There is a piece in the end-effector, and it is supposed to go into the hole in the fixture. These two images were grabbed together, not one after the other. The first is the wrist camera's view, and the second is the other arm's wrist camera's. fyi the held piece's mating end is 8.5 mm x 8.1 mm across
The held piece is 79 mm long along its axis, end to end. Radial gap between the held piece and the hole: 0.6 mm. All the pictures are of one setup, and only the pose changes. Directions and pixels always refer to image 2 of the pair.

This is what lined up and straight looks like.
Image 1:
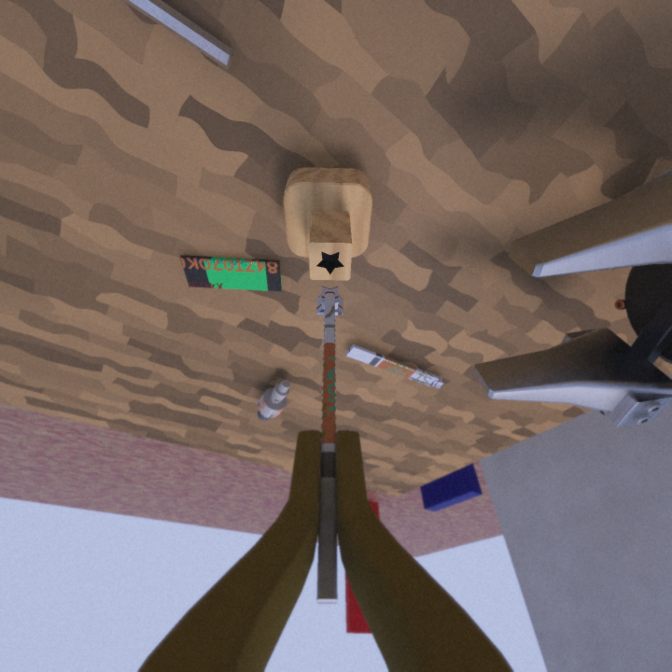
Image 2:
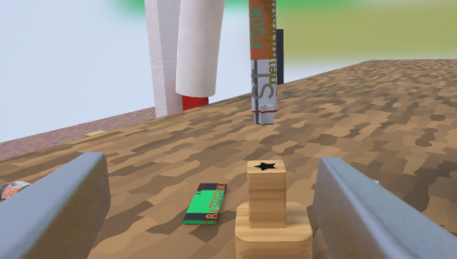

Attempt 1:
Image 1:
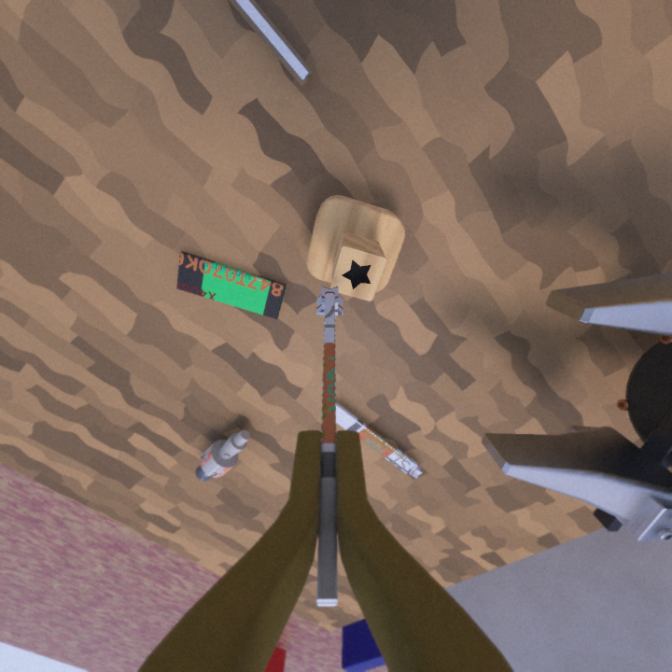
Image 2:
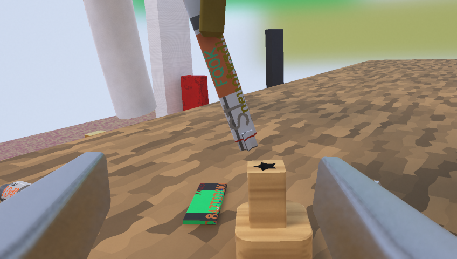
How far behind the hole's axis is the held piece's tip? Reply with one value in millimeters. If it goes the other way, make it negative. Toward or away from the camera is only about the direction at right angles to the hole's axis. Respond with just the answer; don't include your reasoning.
7.5
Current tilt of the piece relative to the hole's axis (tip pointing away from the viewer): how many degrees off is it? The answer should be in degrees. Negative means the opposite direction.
7

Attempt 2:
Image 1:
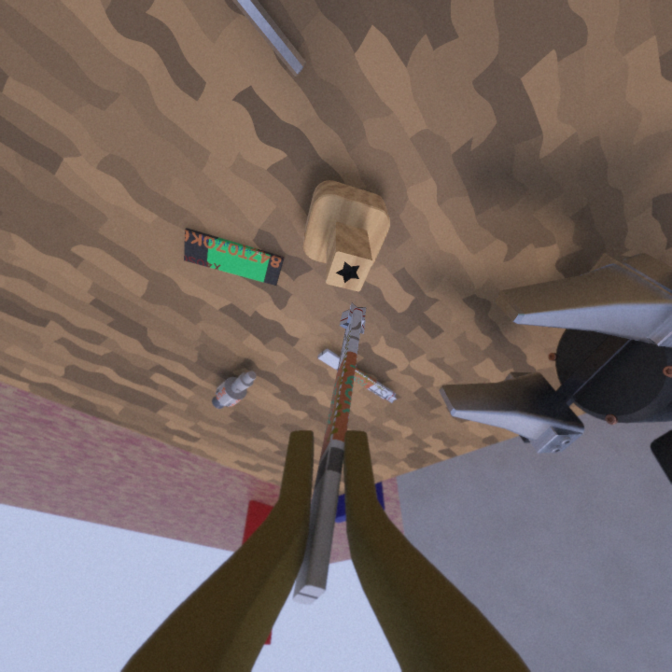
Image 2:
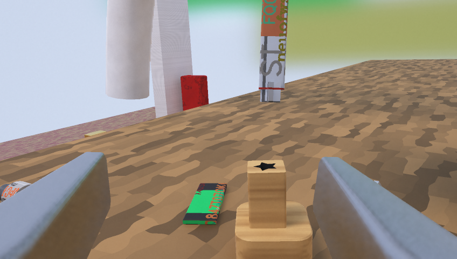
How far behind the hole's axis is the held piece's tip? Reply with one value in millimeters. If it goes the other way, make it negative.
-0.2
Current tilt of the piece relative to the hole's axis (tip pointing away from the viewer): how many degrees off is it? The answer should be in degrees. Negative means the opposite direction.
-11

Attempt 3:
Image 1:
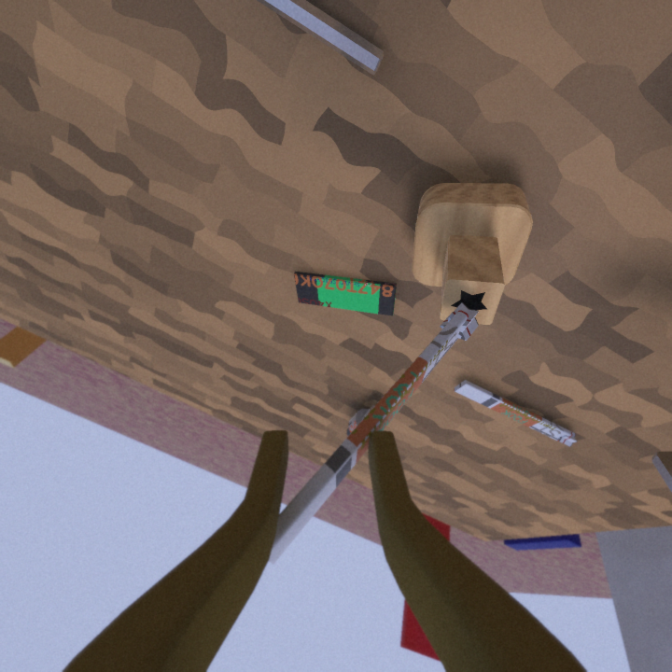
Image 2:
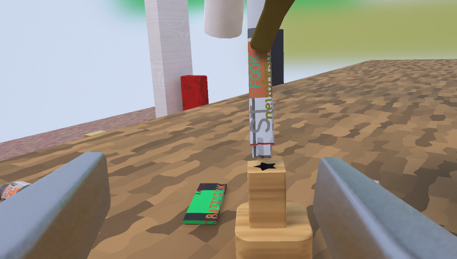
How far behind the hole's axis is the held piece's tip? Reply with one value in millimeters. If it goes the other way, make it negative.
0.6
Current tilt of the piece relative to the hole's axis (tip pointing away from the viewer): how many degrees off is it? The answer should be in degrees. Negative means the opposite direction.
-26

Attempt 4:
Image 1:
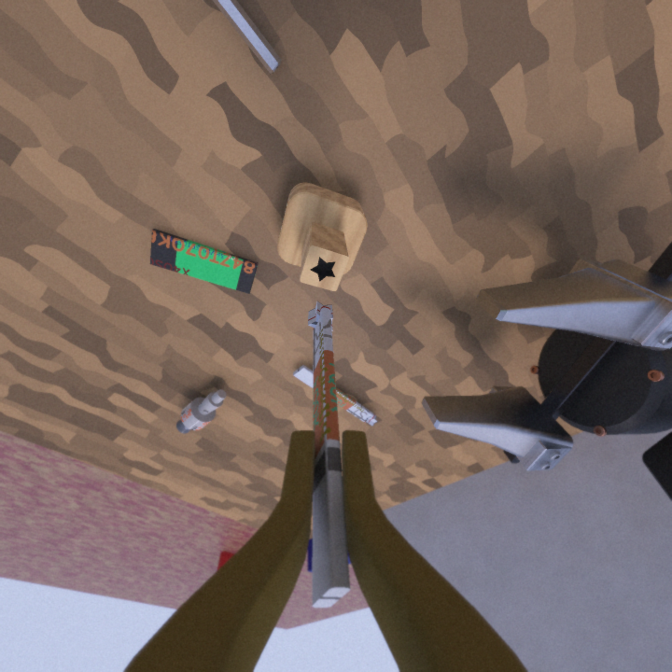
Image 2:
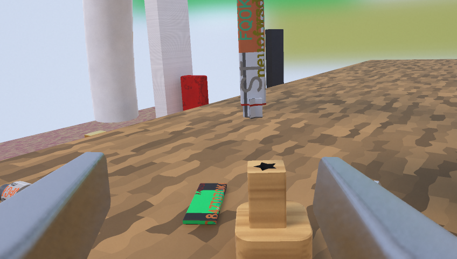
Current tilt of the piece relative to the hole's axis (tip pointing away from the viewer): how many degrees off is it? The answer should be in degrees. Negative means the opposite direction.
0

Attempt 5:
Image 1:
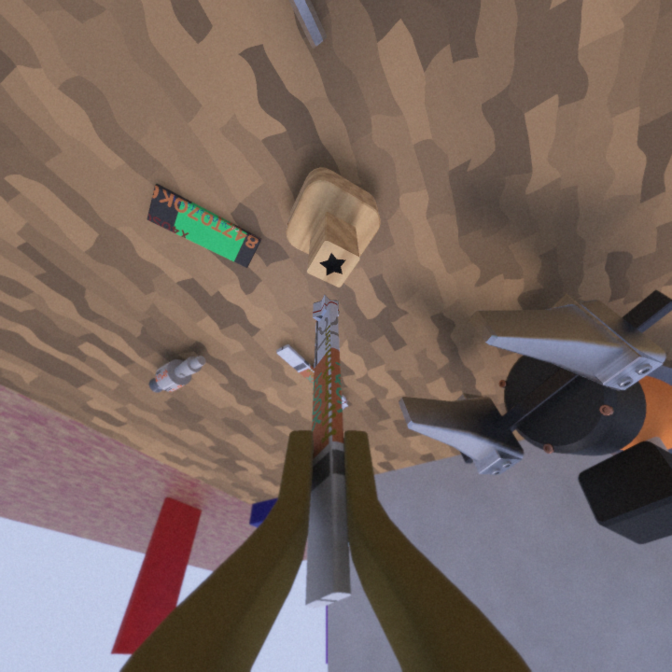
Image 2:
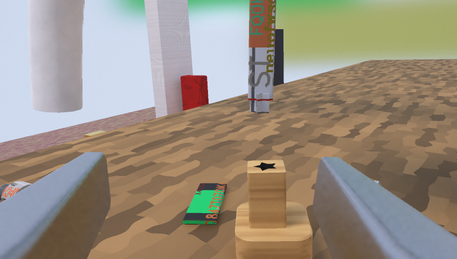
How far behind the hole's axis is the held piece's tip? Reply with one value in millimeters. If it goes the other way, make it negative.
1.7
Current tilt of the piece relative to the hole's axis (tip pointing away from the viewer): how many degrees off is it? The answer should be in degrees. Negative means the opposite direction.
-1
